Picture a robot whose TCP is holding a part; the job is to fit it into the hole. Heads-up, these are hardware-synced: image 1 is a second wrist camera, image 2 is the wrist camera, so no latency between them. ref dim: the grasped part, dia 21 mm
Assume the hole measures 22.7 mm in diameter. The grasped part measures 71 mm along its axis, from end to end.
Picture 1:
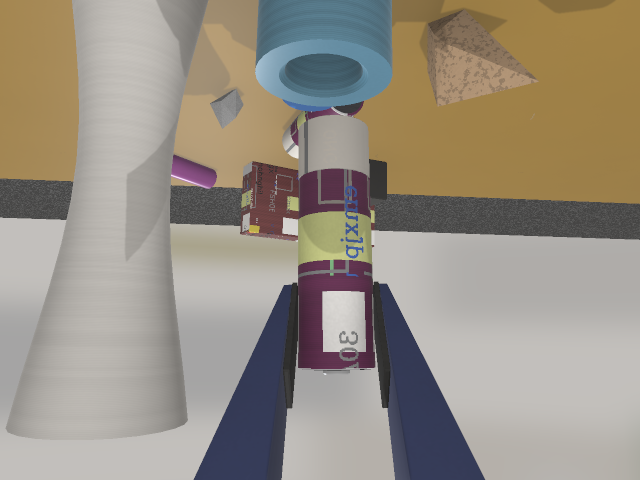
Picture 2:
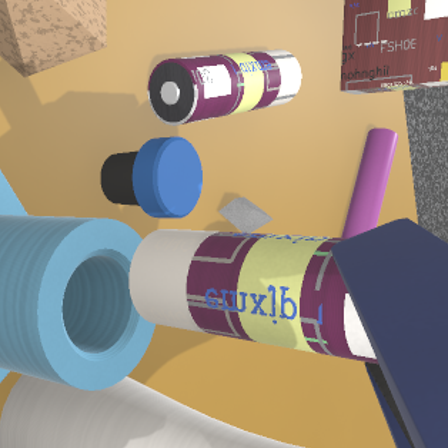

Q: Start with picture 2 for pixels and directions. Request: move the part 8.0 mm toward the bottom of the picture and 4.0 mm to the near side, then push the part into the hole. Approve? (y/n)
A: No. Tilt the part's back end 3 degrees to the far side, pivoting on its leading end. Then make that move, and guide it straight in.
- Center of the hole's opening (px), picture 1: [323, 77]
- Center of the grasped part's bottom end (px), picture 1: [333, 129]
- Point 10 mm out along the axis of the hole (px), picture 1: [323, 109]
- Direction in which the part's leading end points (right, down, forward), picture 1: [-0.01, -0.98, 0.22]
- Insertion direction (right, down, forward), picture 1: [0.02, -0.99, 0.17]
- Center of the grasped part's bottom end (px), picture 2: [161, 276]
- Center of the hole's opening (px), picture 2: [104, 305]
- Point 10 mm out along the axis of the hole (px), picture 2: [136, 310]
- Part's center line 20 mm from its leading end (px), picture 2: [233, 285]
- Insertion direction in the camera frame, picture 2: [-0.77, -0.12, 0.63]
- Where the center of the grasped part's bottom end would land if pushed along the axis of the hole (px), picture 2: [120, 272]
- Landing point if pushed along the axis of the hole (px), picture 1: [333, 90]
